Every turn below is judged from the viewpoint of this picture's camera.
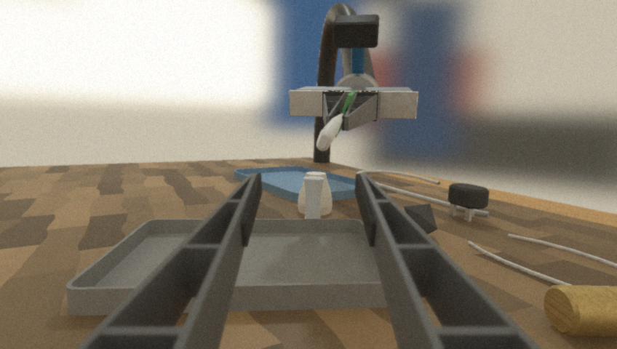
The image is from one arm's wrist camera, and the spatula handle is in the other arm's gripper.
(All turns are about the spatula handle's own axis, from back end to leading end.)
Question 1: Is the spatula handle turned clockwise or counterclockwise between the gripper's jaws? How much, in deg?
clockwise, 19 deg
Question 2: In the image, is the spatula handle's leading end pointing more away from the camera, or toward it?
toward
